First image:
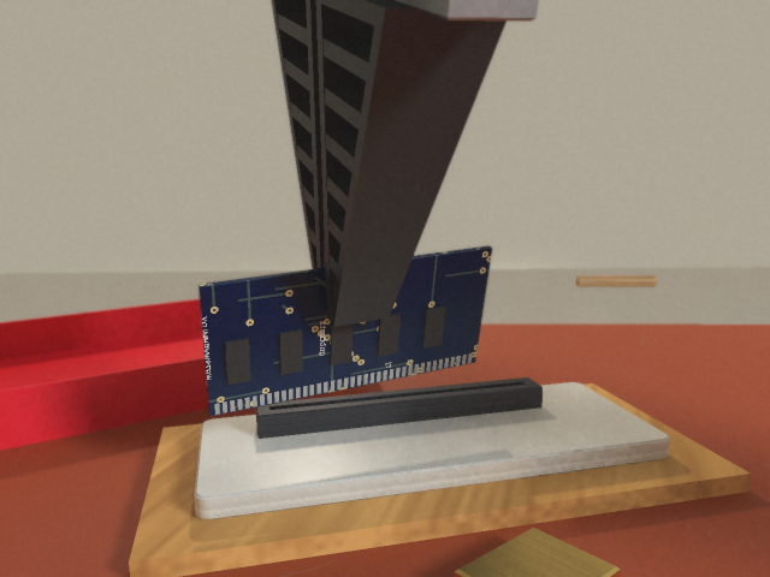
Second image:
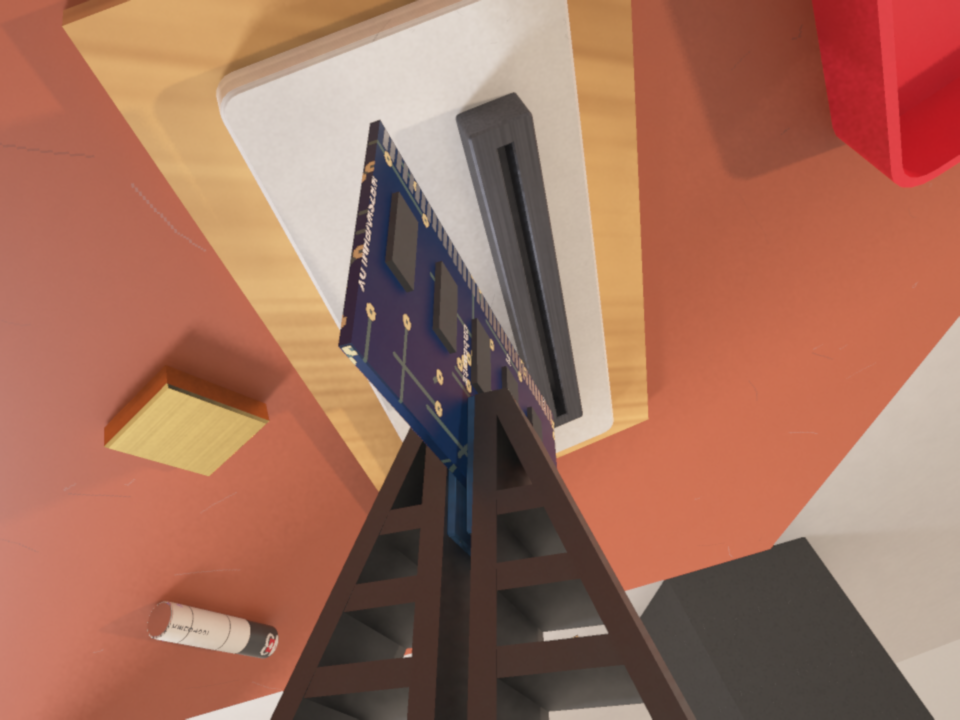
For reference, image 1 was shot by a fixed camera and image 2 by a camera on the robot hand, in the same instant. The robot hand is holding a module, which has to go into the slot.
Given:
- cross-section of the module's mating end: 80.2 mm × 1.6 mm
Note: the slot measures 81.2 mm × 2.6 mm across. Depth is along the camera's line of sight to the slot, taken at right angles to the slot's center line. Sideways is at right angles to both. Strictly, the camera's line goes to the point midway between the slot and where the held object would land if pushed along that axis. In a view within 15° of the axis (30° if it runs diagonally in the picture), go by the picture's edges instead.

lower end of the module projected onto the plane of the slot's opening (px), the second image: [467, 271]

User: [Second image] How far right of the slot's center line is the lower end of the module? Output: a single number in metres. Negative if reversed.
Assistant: -0.009
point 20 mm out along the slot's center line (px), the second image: [580, 380]

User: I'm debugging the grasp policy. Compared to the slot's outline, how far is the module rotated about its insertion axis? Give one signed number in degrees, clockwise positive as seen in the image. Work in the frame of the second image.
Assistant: -10°

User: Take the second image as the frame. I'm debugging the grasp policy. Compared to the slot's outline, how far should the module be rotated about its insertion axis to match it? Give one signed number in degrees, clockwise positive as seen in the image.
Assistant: 10°
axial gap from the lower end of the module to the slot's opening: 0.008 m
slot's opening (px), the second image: [539, 310]
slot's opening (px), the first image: [402, 394]
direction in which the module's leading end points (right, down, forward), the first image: [-0.06, 0.87, 0.48]
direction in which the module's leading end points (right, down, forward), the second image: [0.00, -0.80, 0.60]
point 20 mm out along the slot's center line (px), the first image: [400, 332]
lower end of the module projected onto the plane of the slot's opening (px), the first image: [352, 413]
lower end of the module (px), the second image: [482, 301]
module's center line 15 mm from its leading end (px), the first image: [353, 342]

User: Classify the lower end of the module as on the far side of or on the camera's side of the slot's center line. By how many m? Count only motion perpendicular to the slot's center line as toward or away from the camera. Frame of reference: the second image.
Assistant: camera's side, 0.020 m

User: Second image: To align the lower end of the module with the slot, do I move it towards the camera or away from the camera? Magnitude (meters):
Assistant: away, 0.020 m
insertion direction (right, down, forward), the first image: [0.03, 0.98, 0.17]
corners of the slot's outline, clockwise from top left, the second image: [498, 154], [513, 148], [566, 412], [557, 416]

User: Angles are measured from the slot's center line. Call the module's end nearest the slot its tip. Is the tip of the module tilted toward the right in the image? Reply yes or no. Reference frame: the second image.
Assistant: yes

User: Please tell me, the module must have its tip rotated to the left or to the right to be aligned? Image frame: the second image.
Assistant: To the left.
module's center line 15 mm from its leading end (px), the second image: [483, 369]
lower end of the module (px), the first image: [351, 386]

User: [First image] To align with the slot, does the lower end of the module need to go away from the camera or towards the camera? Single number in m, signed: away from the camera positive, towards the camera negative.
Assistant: 0.015

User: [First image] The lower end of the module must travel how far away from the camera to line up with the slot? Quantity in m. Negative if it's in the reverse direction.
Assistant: 0.015
